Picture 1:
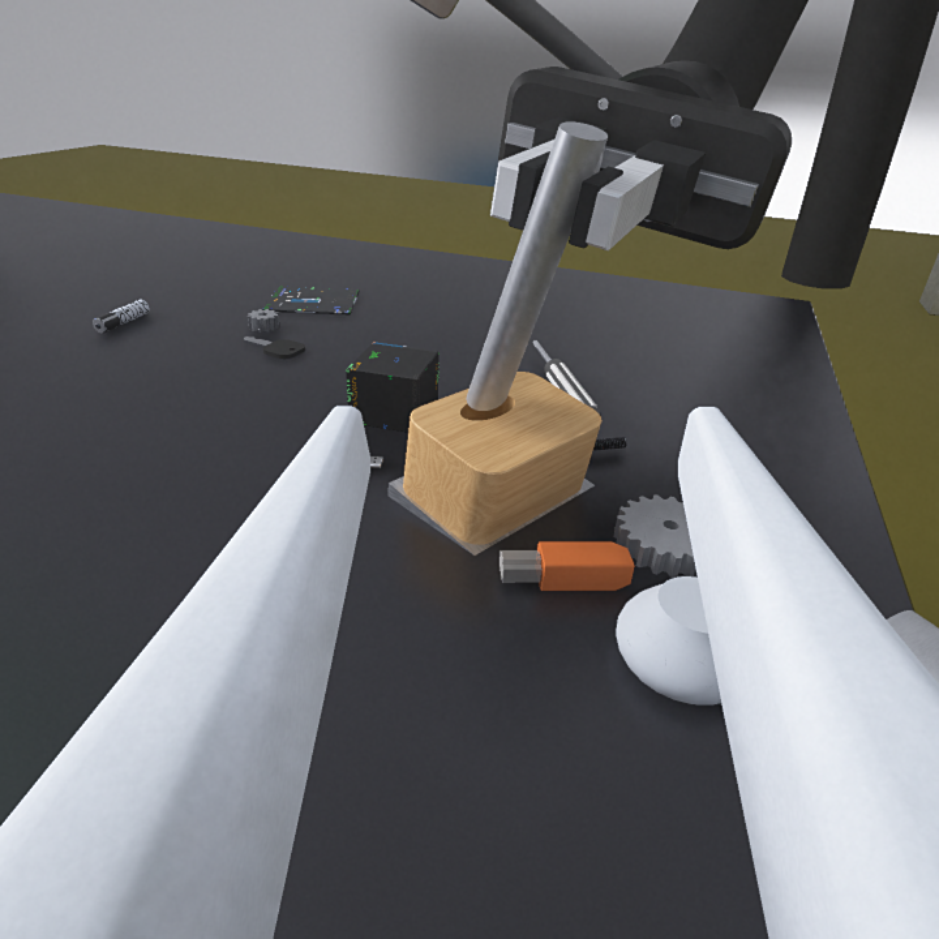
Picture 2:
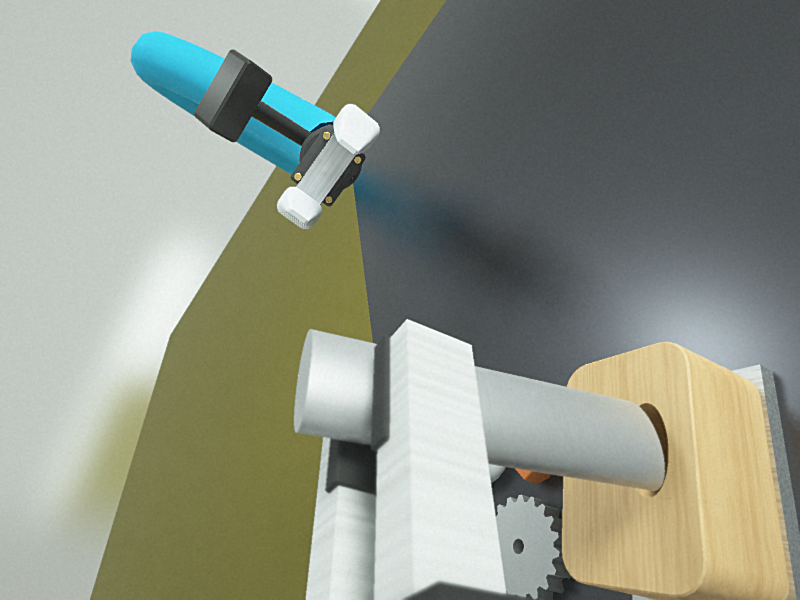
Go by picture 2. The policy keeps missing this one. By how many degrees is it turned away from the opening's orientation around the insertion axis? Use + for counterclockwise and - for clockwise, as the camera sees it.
20°
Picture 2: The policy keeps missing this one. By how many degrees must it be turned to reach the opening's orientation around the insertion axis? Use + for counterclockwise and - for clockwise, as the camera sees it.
-20°
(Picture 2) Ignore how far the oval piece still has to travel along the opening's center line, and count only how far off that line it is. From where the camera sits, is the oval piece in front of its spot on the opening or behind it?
in front
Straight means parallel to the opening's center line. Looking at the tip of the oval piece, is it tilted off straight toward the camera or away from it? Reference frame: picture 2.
Toward
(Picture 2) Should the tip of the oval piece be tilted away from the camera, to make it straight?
Yes
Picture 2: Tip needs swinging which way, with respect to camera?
Away from the camera.
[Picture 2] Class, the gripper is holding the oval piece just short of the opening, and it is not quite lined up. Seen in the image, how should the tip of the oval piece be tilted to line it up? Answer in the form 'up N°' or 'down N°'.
down 7°
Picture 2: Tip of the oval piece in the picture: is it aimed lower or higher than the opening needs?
higher
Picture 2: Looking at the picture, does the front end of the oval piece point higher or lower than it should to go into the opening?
higher
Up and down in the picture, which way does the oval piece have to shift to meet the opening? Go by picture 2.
Down
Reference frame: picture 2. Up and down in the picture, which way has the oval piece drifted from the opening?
Up
